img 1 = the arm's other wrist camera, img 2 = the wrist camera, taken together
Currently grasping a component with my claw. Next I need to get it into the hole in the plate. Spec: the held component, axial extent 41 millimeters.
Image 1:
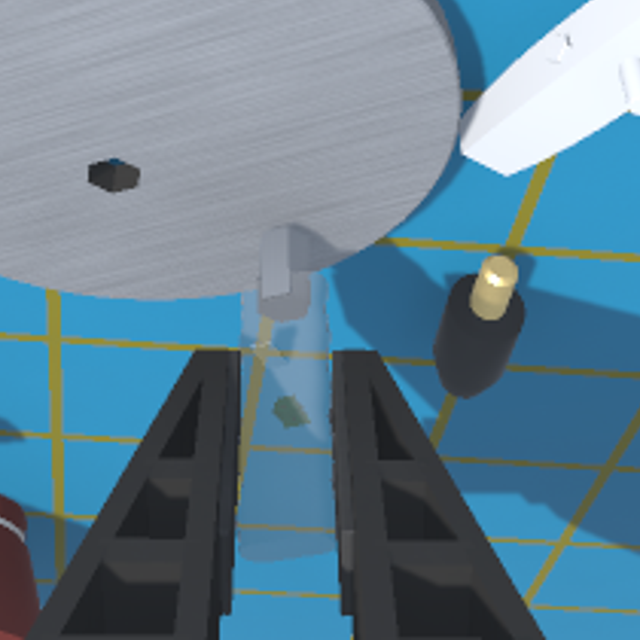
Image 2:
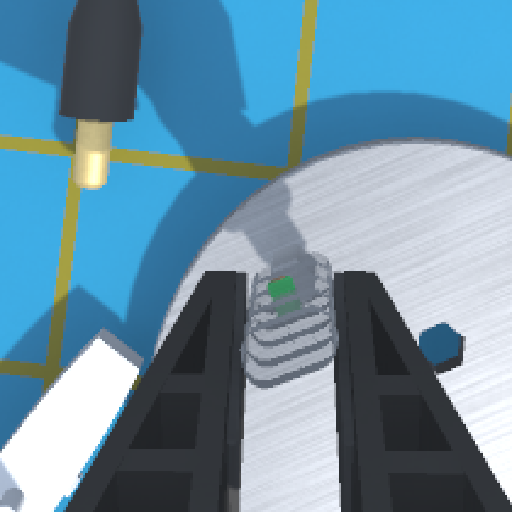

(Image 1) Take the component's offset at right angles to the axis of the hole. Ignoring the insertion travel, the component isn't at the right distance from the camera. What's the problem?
It's too far from the camera.
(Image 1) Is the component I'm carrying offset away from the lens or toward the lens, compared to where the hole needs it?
It's offset away from the lens.
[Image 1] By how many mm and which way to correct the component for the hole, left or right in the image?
24 mm left
